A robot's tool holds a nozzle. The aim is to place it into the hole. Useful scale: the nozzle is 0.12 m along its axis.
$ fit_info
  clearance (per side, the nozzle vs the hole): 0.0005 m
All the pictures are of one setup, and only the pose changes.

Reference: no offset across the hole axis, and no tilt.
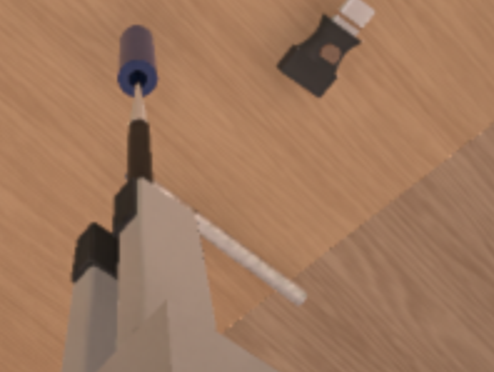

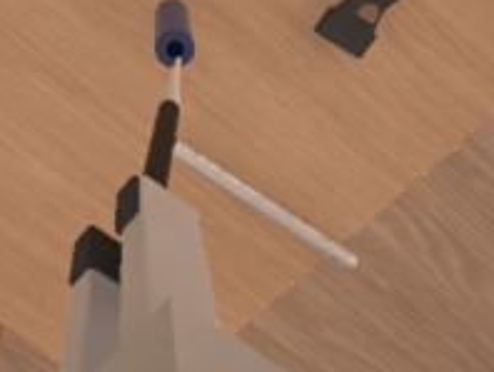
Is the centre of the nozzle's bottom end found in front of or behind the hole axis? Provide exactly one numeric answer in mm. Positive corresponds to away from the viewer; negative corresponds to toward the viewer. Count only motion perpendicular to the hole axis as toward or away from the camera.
-1

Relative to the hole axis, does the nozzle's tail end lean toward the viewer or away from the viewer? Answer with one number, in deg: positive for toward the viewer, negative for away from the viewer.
-3.6

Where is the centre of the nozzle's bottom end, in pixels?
x=178, y=59

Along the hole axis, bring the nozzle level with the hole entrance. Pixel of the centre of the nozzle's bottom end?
x=177, y=47

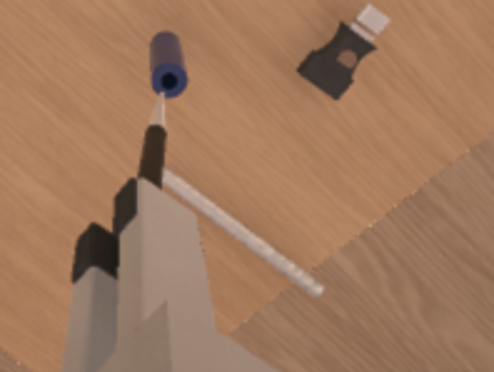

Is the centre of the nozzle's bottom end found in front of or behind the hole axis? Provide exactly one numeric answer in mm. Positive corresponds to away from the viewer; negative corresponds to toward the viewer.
-5

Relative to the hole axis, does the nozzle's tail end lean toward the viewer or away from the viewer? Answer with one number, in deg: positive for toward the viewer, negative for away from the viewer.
1.9

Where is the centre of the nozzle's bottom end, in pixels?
x=161, y=94

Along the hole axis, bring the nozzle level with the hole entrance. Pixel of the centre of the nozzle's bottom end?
x=159, y=71

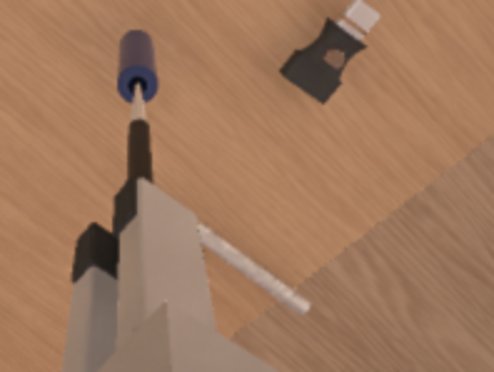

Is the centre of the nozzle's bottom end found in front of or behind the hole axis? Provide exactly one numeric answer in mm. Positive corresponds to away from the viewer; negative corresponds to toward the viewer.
0

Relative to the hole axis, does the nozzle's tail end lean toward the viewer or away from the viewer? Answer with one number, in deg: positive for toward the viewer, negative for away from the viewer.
-0.2

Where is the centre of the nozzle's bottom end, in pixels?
x=137, y=85

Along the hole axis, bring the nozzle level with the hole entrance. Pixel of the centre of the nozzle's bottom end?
x=137, y=85

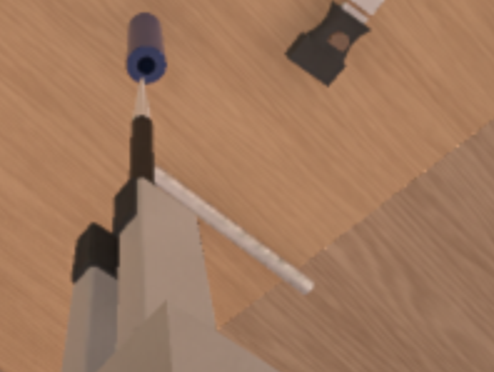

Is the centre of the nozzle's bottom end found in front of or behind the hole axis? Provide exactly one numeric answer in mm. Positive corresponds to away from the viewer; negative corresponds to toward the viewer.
3

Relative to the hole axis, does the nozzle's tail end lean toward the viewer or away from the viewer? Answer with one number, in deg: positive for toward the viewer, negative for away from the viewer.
-0.6

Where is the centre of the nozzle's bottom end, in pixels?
x=141, y=80

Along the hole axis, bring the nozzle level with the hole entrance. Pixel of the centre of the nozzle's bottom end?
x=141, y=72

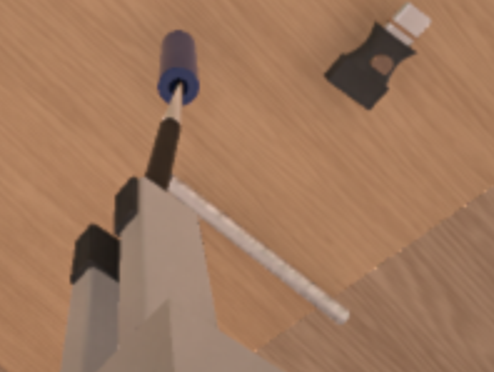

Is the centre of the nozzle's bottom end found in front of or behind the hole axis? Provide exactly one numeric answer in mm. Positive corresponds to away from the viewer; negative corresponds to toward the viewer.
-1

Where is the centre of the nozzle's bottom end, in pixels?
x=180, y=85

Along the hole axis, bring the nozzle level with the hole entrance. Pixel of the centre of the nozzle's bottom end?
x=180, y=84

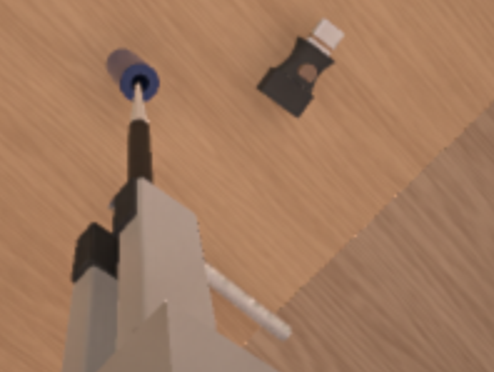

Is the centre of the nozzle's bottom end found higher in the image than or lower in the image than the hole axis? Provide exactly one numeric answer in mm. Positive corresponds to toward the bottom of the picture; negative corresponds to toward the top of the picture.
-1

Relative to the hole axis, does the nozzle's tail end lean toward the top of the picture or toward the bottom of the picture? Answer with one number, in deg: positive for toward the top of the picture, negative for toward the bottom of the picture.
-10.1

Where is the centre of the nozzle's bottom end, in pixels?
x=137, y=85

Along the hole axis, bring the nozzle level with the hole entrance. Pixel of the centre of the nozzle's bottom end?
x=134, y=81
